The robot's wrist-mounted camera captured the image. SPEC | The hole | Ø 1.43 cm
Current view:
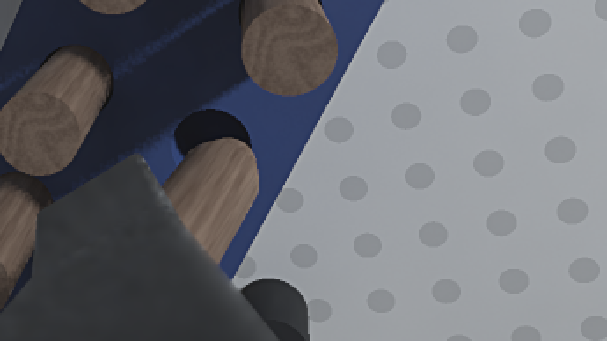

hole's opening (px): [211, 147]
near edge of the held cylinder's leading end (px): [231, 138]
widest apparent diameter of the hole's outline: 80 px
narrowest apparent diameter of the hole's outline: 75 px
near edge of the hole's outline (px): [213, 109]
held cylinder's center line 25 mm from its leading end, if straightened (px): [227, 212]
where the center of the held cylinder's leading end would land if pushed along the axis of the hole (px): [230, 144]
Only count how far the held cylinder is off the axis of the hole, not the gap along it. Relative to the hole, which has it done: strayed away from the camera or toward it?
toward
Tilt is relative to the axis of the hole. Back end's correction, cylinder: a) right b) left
a
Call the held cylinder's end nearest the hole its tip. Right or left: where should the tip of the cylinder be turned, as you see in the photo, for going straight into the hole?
left
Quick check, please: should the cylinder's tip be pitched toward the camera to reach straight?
No
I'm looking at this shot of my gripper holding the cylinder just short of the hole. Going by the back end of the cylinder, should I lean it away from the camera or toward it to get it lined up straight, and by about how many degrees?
Toward the camera, 5°
